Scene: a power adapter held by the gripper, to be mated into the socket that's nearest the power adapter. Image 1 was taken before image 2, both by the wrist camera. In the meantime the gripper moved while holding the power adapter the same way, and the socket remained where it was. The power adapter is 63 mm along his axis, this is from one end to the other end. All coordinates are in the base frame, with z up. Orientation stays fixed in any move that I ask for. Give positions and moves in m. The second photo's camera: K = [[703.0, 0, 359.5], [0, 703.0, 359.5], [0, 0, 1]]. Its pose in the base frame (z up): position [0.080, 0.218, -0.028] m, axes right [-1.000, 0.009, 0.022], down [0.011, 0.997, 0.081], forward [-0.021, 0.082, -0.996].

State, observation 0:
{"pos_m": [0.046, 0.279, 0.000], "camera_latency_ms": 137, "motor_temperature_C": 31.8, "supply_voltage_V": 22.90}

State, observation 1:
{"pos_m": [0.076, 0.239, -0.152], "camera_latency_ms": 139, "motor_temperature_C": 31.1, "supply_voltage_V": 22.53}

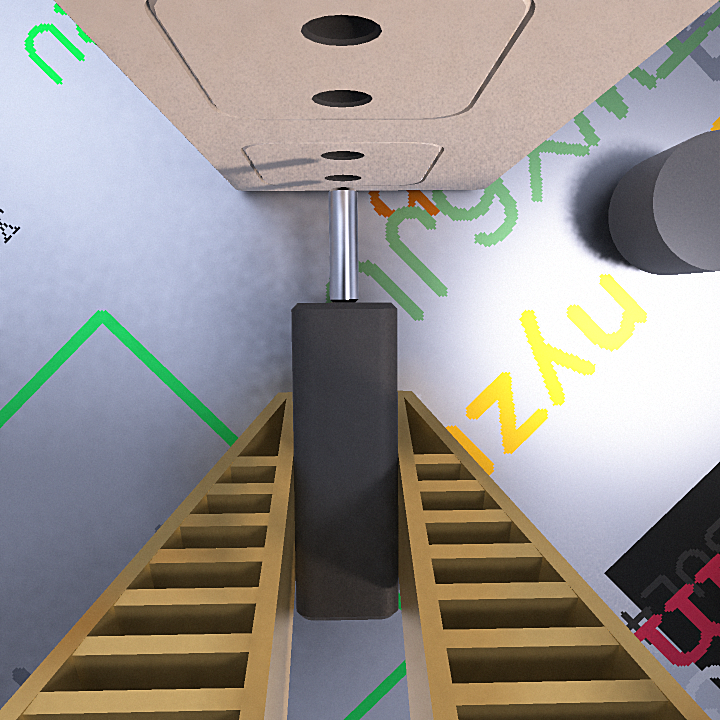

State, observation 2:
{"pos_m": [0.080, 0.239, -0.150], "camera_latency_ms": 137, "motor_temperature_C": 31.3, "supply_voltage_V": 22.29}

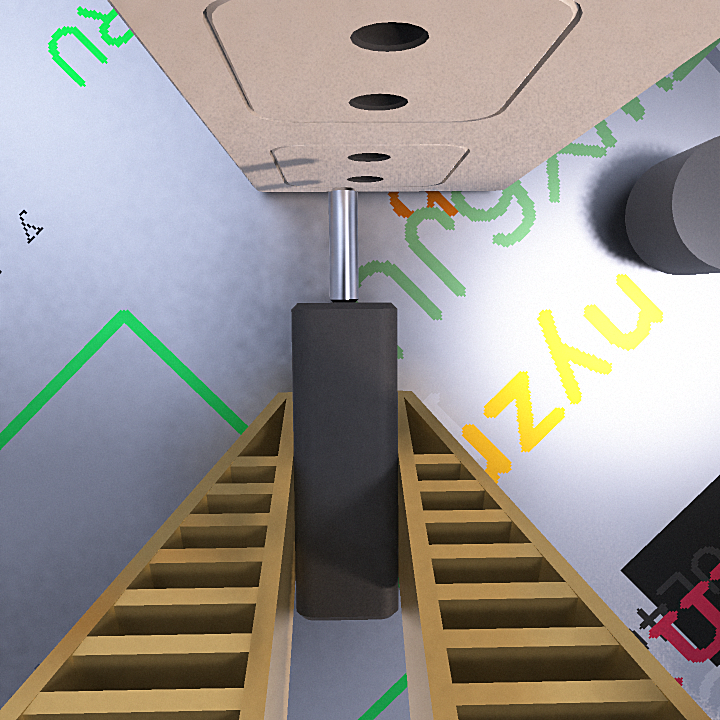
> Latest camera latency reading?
137 ms
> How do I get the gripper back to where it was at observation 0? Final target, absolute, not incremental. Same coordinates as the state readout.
[0.046, 0.279, 0.000]
